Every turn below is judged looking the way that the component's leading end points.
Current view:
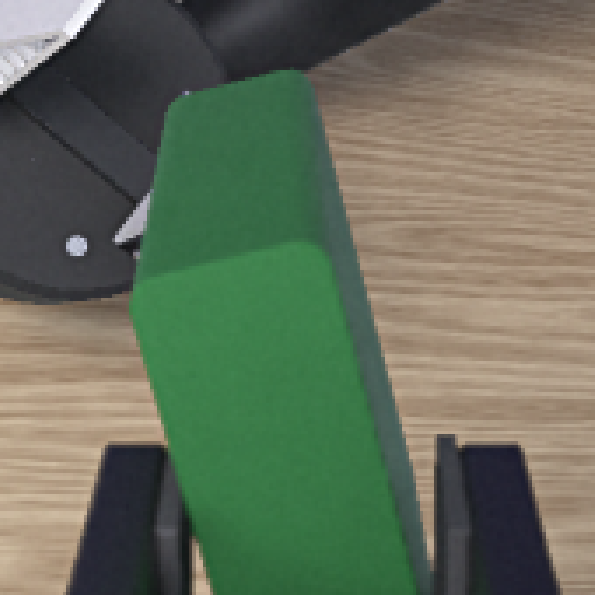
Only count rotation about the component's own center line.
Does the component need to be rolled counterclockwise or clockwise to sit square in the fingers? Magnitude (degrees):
Clockwise, 14.3 deg
